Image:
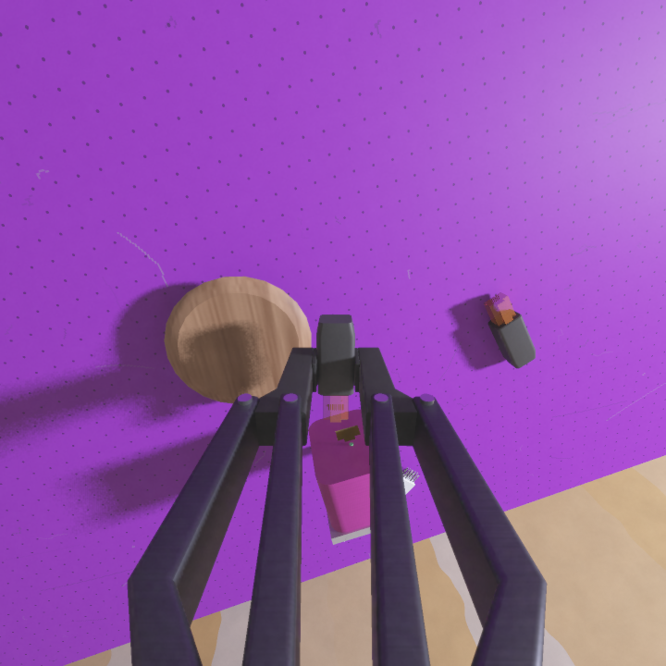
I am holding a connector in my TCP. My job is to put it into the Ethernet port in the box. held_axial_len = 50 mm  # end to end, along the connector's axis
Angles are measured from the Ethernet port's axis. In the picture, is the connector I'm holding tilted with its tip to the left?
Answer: Yes
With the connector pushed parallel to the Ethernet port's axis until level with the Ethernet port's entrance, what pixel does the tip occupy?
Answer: [343, 443]
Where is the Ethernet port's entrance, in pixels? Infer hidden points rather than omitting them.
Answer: [347, 432]
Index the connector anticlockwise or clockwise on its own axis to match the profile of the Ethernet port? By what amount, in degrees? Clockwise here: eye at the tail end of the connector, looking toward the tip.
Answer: Anticlockwise, 9.9°
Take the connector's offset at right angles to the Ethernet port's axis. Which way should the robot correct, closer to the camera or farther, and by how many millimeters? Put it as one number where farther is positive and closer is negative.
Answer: +6 mm
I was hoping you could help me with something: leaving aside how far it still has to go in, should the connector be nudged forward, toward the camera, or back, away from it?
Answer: back
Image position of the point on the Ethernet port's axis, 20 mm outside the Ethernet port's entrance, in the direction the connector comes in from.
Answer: [340, 402]
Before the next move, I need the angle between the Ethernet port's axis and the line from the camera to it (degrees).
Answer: 47.3°
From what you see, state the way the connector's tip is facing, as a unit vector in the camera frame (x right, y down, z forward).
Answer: [0.00, 0.92, 0.40]
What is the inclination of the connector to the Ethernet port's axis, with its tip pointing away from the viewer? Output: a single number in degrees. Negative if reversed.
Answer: -1.2
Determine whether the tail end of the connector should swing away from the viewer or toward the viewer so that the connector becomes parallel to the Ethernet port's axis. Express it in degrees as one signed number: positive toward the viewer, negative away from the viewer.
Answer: 1.2
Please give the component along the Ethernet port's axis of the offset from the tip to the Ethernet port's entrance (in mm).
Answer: 18 mm
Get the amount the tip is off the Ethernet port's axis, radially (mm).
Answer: 7 mm
